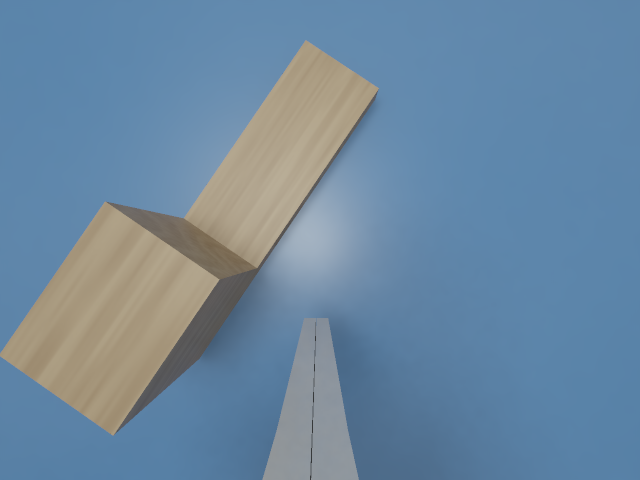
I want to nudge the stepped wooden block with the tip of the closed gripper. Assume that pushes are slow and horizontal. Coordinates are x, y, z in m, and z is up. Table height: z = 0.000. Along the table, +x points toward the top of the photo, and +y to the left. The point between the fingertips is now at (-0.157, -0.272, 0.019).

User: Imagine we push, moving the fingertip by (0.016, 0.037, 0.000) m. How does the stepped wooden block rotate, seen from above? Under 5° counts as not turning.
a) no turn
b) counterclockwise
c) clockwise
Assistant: c
